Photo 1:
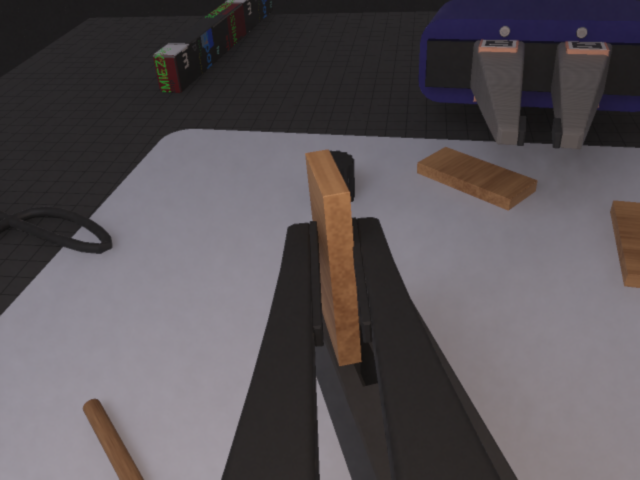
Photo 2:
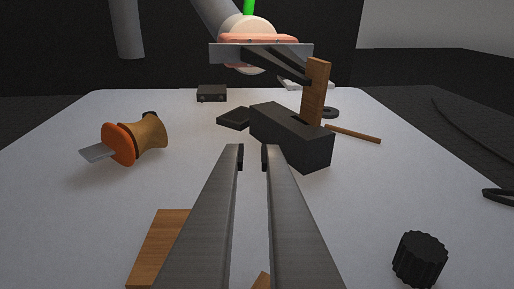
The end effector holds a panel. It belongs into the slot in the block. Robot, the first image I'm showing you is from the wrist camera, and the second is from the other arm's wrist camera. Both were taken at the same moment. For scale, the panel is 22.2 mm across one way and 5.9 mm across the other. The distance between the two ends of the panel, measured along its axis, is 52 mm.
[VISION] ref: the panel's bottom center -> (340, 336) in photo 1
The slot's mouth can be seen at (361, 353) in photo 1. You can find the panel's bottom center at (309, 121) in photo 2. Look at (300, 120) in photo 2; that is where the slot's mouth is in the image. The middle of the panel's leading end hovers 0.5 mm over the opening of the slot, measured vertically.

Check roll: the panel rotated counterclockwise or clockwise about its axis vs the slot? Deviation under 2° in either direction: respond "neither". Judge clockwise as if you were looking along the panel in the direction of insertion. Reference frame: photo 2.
clockwise
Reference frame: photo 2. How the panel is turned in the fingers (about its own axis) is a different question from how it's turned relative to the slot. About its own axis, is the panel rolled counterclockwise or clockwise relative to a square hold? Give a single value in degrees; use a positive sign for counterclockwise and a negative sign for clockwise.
+10
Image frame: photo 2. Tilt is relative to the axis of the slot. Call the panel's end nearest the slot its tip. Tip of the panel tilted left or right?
Left
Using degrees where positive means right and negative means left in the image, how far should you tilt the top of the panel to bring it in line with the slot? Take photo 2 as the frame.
-2°
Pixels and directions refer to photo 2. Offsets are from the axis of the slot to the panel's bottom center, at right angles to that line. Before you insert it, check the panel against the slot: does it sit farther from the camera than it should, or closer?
Closer
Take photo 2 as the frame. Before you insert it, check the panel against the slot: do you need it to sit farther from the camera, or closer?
Farther
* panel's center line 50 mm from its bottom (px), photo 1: (326, 178)
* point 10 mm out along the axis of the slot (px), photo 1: (360, 326)
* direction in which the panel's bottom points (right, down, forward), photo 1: [0.10, 0.82, 0.57]
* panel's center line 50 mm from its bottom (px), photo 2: (318, 62)
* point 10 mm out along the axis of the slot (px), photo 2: (301, 109)
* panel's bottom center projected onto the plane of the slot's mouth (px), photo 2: (309, 122)
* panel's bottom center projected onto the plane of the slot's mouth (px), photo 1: (341, 337)
